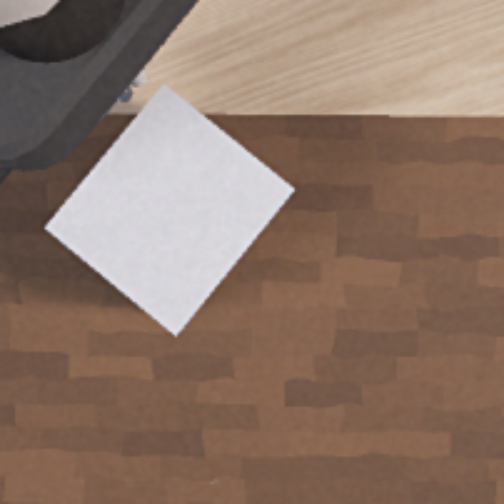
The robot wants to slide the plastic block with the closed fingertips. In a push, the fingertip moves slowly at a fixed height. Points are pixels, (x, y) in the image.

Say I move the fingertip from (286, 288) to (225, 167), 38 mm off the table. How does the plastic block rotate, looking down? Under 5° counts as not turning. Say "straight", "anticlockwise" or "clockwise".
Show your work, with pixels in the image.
In the image, it goes mostly up.
The center of mass is at (176, 211).
The push's line passes right of the center of mass.
Pushing up, right of the center of mass, turns it counterclockwise.
Answer: anticlockwise
